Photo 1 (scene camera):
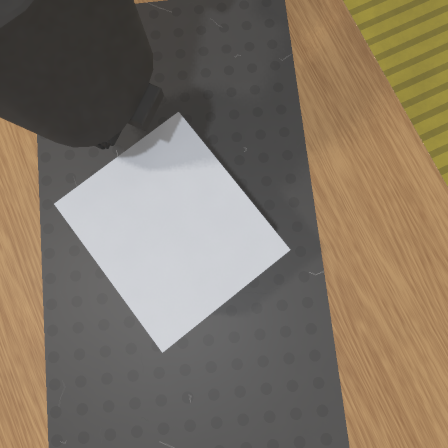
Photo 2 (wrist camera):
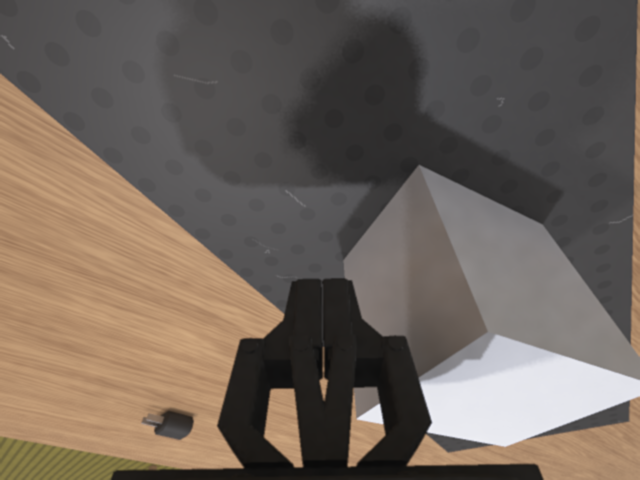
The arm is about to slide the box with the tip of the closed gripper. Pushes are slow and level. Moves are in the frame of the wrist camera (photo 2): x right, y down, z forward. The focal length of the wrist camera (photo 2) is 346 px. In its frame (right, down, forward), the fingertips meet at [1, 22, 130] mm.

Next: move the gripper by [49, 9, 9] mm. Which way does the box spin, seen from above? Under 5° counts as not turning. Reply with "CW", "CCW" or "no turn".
CW

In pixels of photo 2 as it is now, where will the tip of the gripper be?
[443, 315]

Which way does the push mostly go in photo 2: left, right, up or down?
right
